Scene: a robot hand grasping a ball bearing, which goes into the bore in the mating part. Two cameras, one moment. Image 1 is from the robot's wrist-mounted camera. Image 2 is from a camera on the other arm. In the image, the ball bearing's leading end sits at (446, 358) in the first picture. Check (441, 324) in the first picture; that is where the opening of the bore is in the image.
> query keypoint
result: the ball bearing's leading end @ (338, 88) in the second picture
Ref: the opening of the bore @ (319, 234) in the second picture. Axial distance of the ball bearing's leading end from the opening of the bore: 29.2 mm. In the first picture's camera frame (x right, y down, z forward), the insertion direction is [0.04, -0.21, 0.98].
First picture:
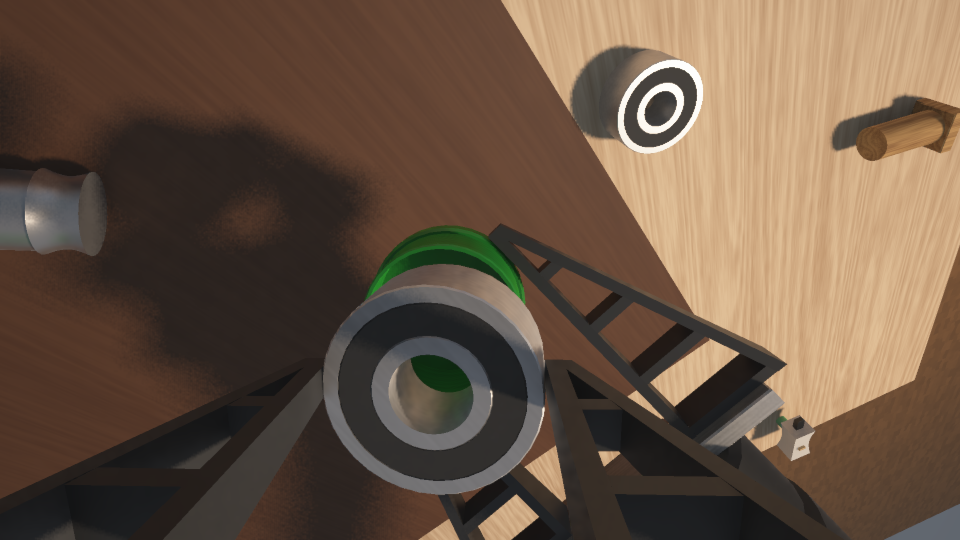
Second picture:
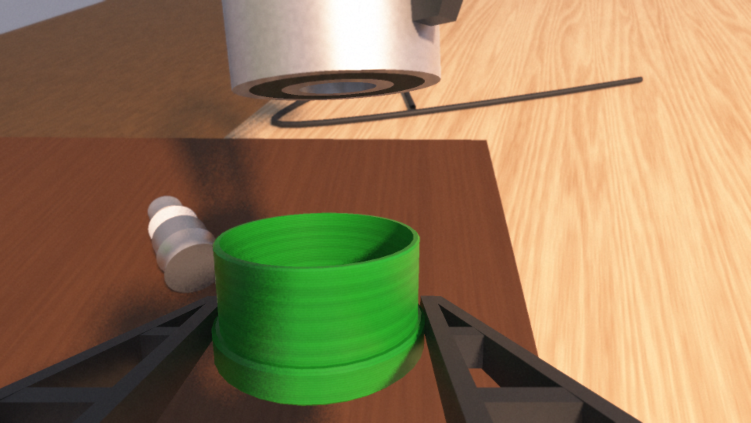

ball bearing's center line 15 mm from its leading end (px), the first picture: (431, 392)
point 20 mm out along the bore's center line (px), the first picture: (433, 353)
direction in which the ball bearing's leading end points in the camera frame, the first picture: [0.12, -0.22, 0.97]
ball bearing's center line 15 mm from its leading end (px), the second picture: (332, 5)
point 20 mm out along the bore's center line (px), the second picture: (316, 136)
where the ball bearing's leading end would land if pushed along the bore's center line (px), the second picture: (340, 235)
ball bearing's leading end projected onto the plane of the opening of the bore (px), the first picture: (456, 314)
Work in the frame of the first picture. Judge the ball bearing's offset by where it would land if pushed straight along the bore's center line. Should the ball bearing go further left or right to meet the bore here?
left
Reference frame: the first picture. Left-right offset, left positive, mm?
-3 mm
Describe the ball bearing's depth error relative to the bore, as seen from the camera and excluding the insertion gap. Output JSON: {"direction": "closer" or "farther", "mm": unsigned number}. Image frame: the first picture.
{"direction": "closer", "mm": 4}
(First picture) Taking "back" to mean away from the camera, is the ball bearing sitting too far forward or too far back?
too far forward
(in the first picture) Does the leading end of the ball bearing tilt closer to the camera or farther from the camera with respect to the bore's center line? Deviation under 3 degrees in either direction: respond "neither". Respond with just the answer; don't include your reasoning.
neither
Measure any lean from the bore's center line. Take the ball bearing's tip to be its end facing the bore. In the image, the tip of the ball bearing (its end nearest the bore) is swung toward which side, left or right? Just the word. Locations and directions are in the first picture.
right
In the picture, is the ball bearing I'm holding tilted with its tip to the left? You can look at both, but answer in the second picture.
No
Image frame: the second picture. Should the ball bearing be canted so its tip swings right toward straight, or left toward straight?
Left
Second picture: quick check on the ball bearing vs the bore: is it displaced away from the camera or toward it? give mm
toward the camera, 1 mm
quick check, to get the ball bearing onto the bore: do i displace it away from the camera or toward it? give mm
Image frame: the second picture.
away from the camera, 1 mm
